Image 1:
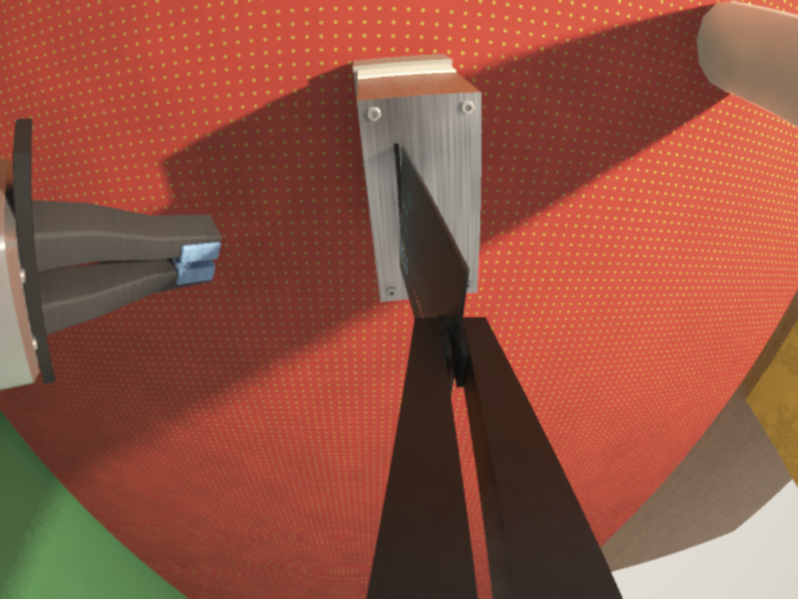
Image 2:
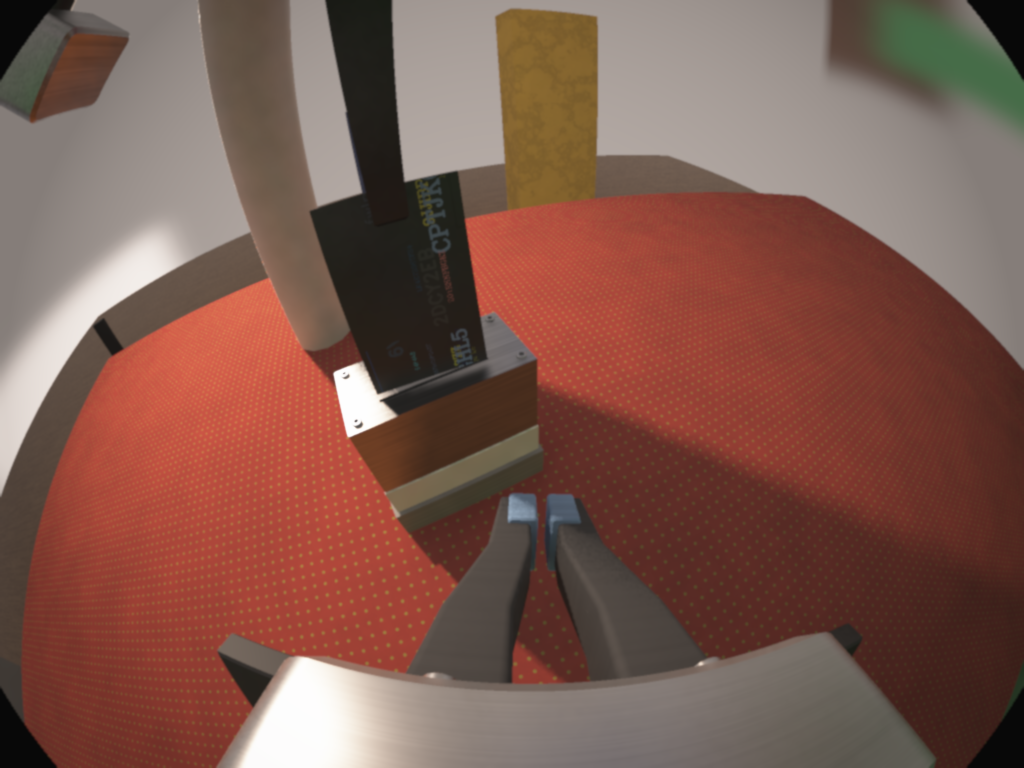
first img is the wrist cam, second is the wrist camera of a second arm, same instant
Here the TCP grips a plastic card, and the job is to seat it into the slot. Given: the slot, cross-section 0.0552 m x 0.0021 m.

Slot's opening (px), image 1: (401, 207)
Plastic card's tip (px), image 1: (401, 208)
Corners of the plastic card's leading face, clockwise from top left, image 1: (401, 148), (403, 148), (401, 262), (399, 262)
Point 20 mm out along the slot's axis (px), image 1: (405, 231)
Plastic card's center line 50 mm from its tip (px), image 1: (426, 279)
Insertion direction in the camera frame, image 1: [-0.05, -0.61, 0.79]
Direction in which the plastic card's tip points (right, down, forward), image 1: [-0.13, -0.60, 0.79]
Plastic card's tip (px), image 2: (432, 375)
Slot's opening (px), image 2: (434, 379)
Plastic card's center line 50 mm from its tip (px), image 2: (404, 277)
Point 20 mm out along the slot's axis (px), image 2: (425, 346)
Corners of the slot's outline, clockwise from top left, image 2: (379, 399), (486, 356), (488, 359), (380, 402)
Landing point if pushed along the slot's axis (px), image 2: (433, 379)
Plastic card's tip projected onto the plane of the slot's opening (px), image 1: (401, 206)
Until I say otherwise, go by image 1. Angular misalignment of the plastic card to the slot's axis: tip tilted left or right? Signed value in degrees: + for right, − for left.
-5
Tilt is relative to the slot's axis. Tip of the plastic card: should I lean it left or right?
Right.
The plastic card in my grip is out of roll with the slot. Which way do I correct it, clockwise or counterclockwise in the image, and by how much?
Counterclockwise, by 5°.
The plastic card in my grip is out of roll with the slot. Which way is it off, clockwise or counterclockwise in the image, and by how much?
Clockwise, by 5°.
